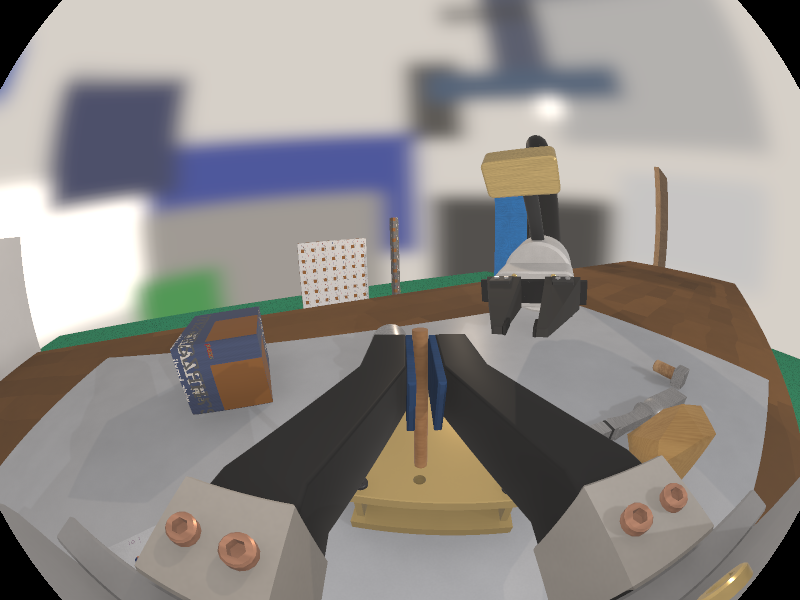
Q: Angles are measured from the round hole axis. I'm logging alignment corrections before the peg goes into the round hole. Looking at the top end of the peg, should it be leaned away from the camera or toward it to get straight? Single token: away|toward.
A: toward
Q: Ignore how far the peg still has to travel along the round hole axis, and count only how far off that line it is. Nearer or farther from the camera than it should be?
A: nearer
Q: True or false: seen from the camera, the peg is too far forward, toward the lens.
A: True
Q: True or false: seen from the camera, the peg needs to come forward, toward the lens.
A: False
